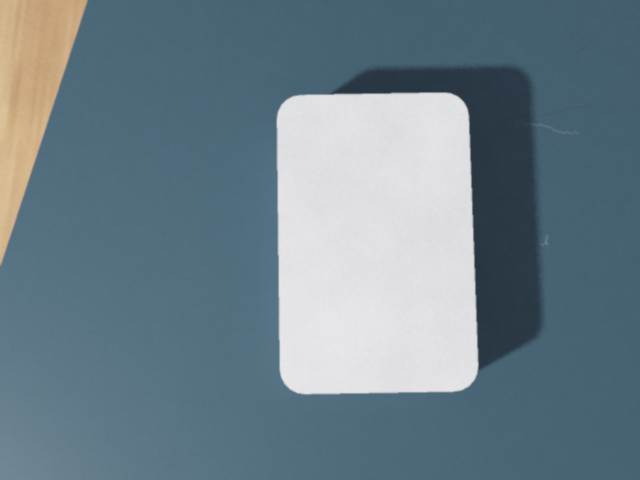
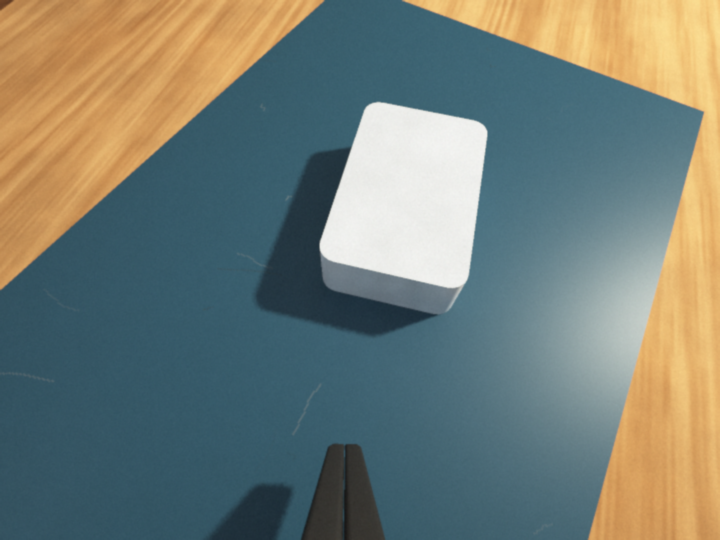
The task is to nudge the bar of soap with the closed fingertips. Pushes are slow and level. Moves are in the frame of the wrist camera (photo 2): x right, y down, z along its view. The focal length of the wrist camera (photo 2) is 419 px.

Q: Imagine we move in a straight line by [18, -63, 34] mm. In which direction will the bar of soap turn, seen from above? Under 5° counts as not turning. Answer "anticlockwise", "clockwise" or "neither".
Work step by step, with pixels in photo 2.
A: The push goes from [344, 448] to [391, 260].
In photo 2, it goes mostly up.
The center of mass is at [406, 202]. Projected to the push's height, it's at [409, 189].
The push's line passes through the center of mass.
Pushing up, through the center of mass, slides it with almost no turn.
Answer: neither

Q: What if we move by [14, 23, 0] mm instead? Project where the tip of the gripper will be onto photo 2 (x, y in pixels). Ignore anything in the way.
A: [388, 519]

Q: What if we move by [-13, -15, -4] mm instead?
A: [303, 406]

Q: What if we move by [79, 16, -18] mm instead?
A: [619, 530]

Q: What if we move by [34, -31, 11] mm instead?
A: [440, 348]

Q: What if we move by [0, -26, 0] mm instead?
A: [345, 368]
